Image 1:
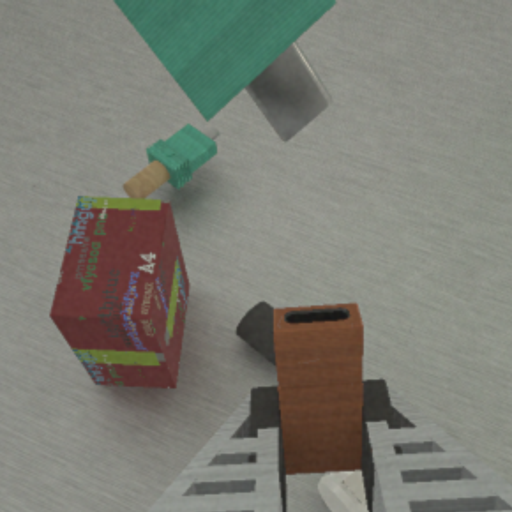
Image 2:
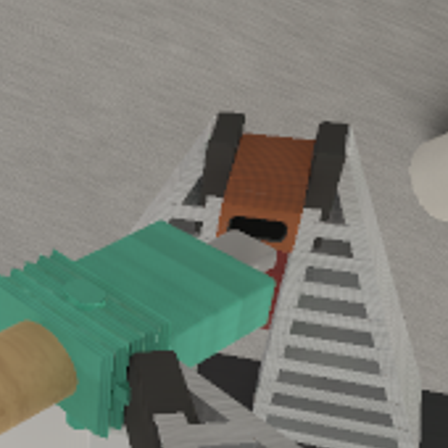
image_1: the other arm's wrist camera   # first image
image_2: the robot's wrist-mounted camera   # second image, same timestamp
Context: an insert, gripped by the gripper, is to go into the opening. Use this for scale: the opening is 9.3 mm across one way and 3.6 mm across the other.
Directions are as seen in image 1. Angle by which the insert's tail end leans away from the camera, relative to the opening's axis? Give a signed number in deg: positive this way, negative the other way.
-2

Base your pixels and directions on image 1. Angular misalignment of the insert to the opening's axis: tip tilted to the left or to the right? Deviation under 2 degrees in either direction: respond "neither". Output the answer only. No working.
Right

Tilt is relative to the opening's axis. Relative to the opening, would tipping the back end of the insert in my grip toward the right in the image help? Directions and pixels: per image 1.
Yes

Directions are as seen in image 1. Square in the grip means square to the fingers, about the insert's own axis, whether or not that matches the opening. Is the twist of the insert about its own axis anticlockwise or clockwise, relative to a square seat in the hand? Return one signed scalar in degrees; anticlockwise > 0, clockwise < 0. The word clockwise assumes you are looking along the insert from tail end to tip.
0

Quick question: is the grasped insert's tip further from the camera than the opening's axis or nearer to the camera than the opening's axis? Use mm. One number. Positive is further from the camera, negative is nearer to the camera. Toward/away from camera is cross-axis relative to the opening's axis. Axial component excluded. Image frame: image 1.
11.2

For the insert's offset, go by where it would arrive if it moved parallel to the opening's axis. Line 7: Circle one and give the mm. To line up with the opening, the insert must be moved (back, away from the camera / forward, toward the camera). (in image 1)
Forward, toward the camera, 11.2 mm
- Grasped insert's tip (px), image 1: (308, 121)
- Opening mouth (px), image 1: (316, 315)
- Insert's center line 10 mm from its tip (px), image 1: (263, 55)
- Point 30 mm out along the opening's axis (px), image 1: (308, 88)
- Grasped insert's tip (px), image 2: (253, 247)
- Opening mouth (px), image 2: (256, 229)
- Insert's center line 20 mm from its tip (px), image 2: (154, 300)
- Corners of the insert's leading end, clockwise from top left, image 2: (232, 227), (278, 250), (274, 267), (229, 244)
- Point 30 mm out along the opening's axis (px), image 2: (233, 330)
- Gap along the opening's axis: 24.5 mm
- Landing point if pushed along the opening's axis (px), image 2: (271, 170)
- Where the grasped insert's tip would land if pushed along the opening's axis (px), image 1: (314, 284)
